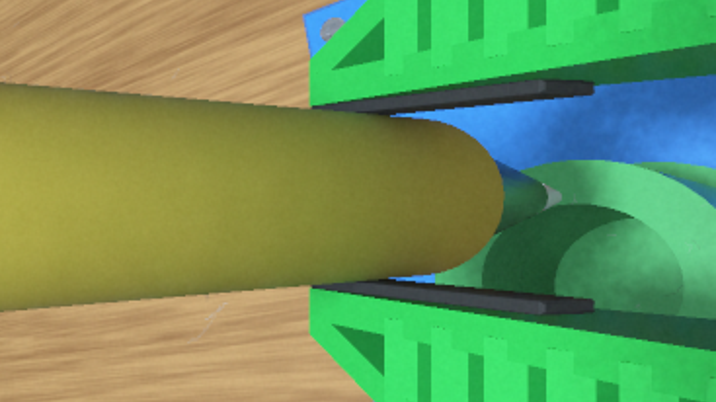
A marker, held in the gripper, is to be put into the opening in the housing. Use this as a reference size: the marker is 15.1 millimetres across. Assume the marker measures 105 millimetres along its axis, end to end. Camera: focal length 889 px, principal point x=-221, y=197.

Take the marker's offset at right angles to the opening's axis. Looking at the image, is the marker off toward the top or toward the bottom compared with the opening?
It's off toward the top of the image.

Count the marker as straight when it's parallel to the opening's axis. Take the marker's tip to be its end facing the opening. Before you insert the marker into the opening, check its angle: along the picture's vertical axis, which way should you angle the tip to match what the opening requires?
Down

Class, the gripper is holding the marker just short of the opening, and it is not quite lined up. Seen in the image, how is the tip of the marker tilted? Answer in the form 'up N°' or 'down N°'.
up 5°

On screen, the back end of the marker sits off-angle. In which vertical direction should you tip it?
Up

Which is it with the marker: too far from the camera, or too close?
Too far from the camera, 2.9 mm.
